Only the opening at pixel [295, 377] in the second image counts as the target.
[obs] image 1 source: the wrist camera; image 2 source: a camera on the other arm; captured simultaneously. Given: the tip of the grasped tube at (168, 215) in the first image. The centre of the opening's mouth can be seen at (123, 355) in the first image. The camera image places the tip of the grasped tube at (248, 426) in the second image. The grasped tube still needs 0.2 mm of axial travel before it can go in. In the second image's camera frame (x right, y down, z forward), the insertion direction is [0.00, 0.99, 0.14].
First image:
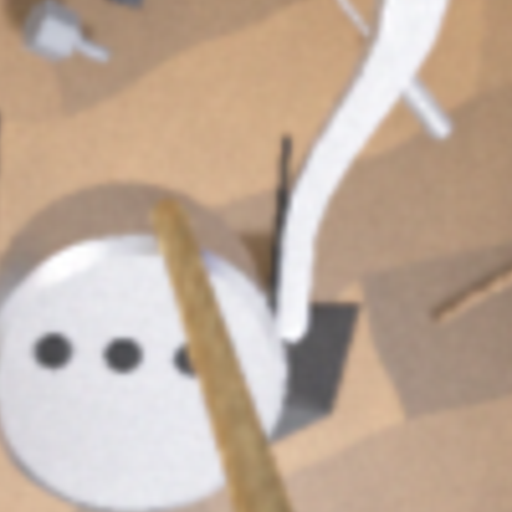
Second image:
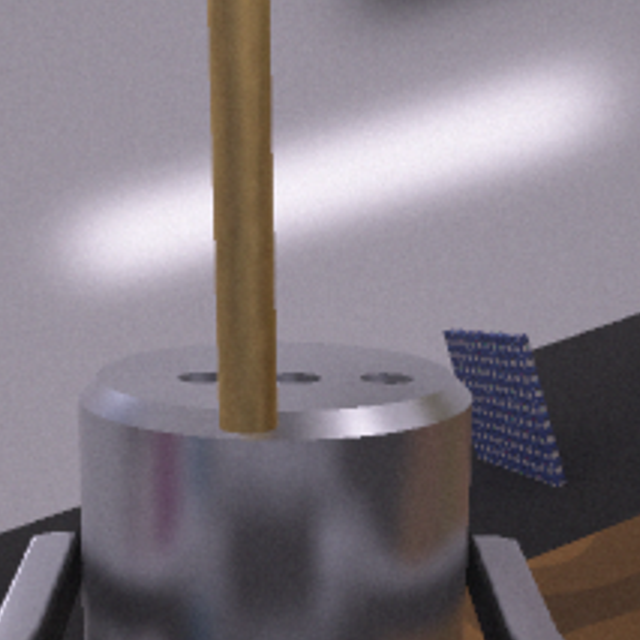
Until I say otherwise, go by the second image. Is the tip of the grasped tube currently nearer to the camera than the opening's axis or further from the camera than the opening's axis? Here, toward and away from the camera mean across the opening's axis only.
Nearer

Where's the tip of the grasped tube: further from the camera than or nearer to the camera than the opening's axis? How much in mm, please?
23 mm nearer

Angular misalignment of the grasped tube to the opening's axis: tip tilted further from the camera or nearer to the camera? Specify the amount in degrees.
1 deg nearer

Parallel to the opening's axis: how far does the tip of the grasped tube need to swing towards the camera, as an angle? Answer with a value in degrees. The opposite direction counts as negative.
-1
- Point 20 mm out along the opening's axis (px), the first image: (130, 409)
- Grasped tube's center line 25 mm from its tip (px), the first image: (187, 272)
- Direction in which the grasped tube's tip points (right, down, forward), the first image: [-0.18, -0.36, 0.91]
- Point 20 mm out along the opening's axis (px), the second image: (296, 204)
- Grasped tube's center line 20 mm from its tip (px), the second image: (243, 203)
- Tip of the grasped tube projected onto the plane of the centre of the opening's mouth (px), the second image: (248, 428)
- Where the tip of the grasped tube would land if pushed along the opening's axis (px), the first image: (168, 214)

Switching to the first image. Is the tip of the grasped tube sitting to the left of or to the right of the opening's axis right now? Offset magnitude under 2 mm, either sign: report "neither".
Right
